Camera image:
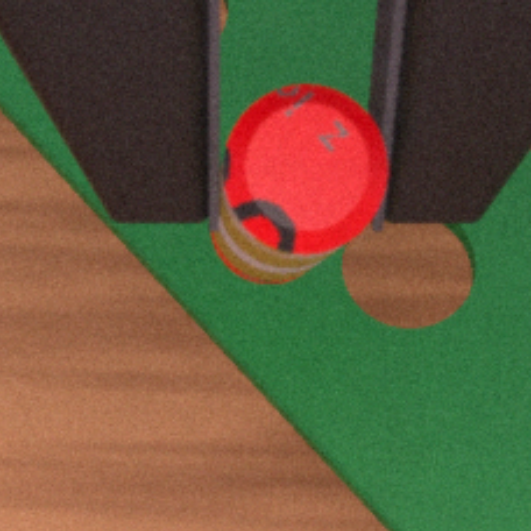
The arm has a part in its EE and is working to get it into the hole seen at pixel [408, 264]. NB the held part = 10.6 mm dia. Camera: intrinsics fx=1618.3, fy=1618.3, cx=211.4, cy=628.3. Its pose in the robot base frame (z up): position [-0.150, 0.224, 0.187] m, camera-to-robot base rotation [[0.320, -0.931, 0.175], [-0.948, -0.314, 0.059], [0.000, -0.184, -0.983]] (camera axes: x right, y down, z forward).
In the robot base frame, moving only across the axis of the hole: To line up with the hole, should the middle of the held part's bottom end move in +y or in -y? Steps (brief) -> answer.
Move right ≈ 13.3 mm, along [0.13, -0.99, 0.00]
Move away from the camera ≈ 3.8 mm, along [0.99, 0.13, 0.00]
y: 13.3 × -0.99 + 3.8 × 0.13 = -12.7 mm
=> -y
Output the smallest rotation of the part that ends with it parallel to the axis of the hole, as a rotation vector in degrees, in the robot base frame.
[-8, 18, 0]
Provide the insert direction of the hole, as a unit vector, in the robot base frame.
[0.00, 0.00, -1.00]
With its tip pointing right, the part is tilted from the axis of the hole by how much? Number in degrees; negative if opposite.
-5
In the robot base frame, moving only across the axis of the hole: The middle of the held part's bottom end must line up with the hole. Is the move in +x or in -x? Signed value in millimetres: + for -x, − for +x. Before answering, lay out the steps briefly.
Move right ≈ 13.3 mm, along [0.13, -0.99, 0.00]
Move away from the camera ≈ 3.8 mm, along [0.99, 0.13, 0.00]
x: 13.3 × 0.13 + 3.8 × 0.99 = 5.5 mm
=> -5.5
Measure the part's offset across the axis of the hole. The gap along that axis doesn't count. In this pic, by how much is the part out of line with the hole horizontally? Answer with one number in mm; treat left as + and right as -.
+13.3 mm
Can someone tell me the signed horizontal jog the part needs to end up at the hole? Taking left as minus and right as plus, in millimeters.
+13.3 mm
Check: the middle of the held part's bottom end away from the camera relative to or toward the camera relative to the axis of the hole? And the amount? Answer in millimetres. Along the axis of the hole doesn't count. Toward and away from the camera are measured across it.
toward, 3.8 mm
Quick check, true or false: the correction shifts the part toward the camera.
False
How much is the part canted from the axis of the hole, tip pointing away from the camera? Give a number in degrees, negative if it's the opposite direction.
19
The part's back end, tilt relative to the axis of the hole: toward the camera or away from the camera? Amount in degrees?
toward, 19°
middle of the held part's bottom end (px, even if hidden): (269, 224)
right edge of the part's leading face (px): (312, 232)
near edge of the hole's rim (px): (397, 327)
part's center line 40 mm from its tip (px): (305, 170)
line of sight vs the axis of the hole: 24°
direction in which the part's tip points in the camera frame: [-0.02, -0.16, 0.99]
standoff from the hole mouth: 11.7 mm
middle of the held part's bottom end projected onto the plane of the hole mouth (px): (264, 276)
